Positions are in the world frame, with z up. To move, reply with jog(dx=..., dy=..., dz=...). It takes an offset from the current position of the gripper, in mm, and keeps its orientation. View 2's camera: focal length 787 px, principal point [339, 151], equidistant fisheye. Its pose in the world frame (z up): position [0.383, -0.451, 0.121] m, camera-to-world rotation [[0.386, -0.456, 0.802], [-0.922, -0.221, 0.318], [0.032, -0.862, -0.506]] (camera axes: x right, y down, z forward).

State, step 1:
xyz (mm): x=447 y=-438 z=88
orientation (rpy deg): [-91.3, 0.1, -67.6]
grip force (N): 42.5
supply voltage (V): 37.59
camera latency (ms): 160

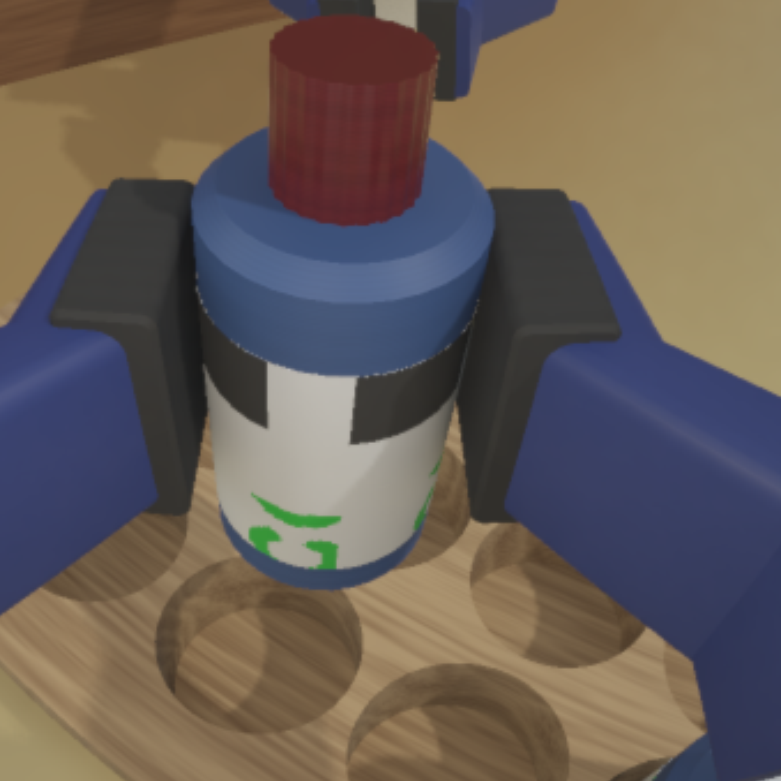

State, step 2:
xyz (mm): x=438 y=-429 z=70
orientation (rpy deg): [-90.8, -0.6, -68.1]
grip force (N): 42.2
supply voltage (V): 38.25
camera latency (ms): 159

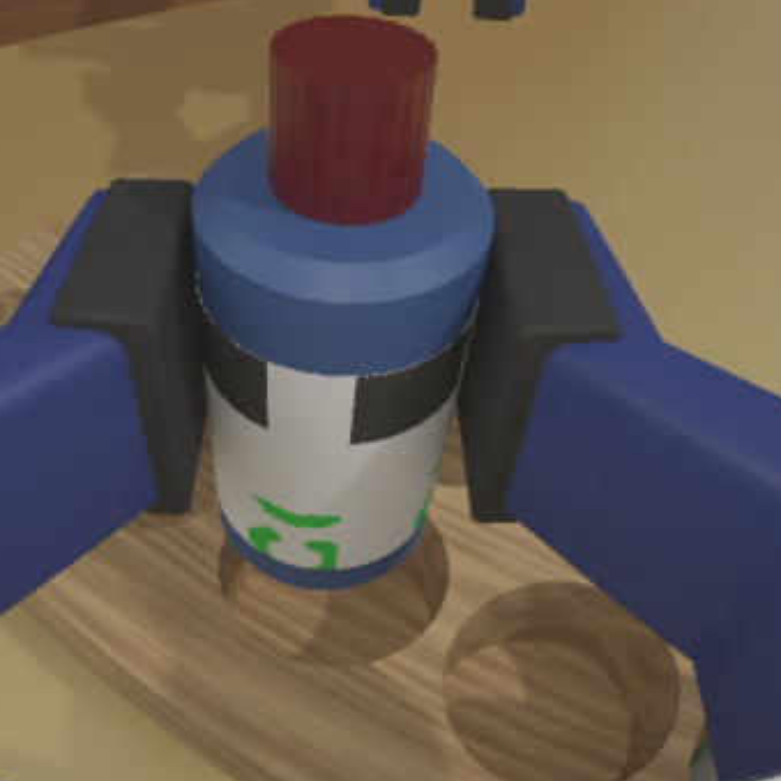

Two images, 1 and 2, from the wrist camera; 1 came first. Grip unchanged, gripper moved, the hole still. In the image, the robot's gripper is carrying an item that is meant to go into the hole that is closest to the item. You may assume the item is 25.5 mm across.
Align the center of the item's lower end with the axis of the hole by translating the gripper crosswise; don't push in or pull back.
jog(dx=1, dy=-2, dz=0)
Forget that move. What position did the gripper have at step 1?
x=447 y=-438 z=88
